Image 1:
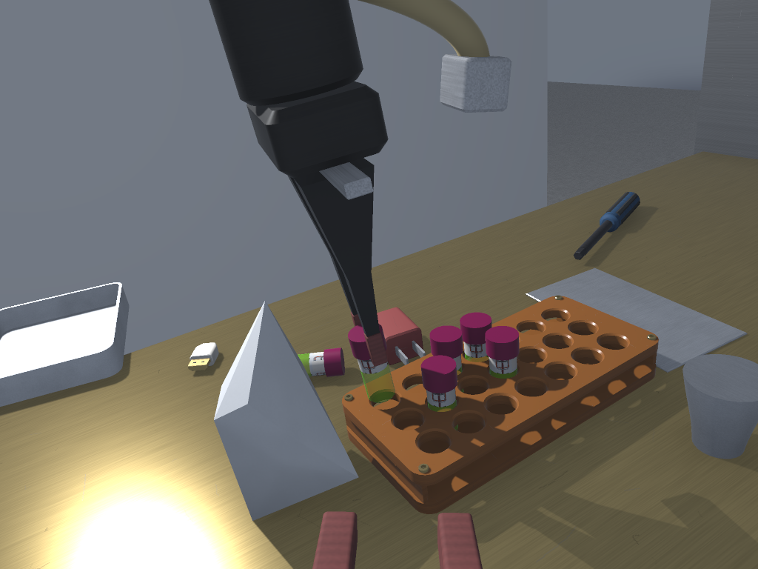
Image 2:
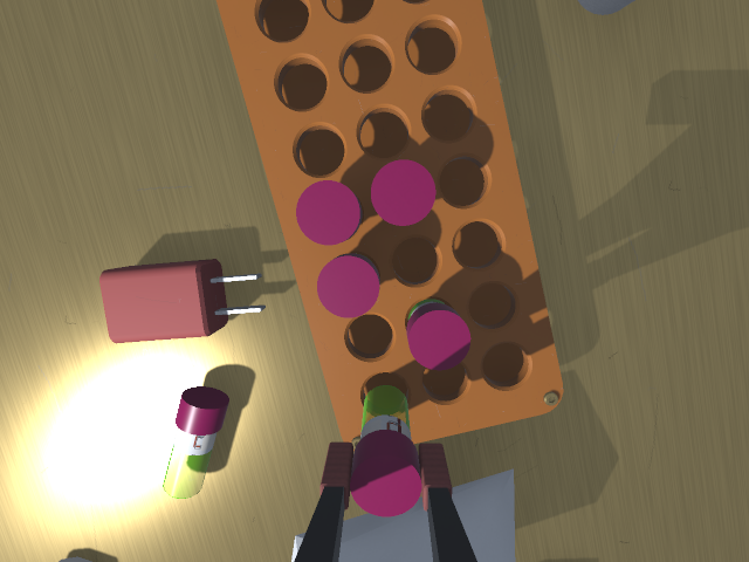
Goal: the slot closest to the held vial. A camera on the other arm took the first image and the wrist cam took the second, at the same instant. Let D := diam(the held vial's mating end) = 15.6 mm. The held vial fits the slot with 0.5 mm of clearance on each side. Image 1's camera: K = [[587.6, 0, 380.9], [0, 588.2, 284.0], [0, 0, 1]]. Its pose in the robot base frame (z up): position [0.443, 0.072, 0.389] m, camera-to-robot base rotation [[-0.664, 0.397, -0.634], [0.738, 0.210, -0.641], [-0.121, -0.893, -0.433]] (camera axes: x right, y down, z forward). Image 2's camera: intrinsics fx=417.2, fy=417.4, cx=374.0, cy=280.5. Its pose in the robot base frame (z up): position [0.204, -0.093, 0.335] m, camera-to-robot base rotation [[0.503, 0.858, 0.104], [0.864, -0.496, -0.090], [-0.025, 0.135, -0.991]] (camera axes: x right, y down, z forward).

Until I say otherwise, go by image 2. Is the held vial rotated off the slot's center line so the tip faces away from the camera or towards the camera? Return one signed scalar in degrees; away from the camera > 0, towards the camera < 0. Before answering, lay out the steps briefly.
If it were straight, the held vial would be seen about 24° from end-on
It's seen about 30° from end-on
Its tail end leans 30 - 24 = 6° away from the camera, so its tip points towards the camera
Final answer: -6
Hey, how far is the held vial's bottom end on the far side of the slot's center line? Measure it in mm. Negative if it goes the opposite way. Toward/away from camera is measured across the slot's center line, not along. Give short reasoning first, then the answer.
Image 2: tip at (385, 403), slot at (385, 395)
Image 1: tip at (381, 394), slot at (385, 399)
Let g be the gap along the axis, d the offset away from image 2's camera, and s the offset to the right in image 2
s ≈ 0.0 mm
In image 2 it looks 3.0 mm out along the axis: 0.39 g + 0.92 d = 3.0
In image 1 it looks 2.6 mm out along the axis: 0.8 g - 0.14 d - 0.58 s = 2.6
Solving: g = 3.6 mm, d = 1.8 mm
Final answer: 1.8
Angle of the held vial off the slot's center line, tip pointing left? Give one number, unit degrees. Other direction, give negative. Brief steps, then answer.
Tip at (385, 403)
30 mm back along its center line: (385, 457)
If it were straight, that would be at (385, 448)
The difference has a component of 0.2 px left
At about 3.46 px/mm, that's 0.2 / 3.46 = 0.1 mm
Its tail end leans asin(0.1 / 30) = 0° that way
Final answer: 0
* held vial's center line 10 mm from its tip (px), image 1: (378, 380)
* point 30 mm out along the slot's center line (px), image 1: (378, 353)
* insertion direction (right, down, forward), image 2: [0.03, -0.13, 0.99]
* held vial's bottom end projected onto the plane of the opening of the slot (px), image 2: (385, 399)
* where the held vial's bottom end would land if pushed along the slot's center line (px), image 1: (382, 399)
